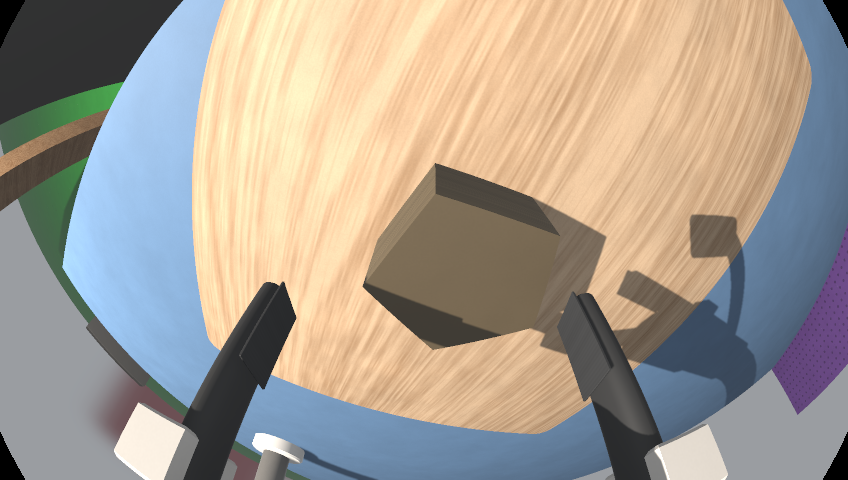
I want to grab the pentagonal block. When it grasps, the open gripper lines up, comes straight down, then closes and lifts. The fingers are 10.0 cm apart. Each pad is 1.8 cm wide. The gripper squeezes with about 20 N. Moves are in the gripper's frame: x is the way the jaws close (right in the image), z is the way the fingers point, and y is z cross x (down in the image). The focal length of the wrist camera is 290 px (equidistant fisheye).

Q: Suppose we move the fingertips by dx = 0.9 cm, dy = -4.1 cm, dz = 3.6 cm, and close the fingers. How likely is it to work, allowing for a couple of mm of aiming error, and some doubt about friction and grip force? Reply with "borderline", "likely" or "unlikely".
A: unlikely

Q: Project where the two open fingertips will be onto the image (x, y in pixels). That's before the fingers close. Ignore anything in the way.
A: (328, 161) and (576, 172)
